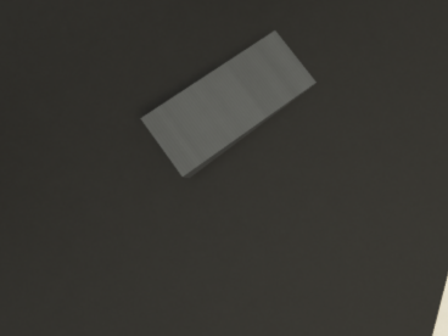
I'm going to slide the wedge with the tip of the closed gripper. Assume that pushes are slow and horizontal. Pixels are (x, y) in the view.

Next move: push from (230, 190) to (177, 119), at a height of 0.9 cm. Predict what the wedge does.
It slides, and turns clockwise by about 35° (seen from above).

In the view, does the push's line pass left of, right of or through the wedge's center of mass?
Left of it
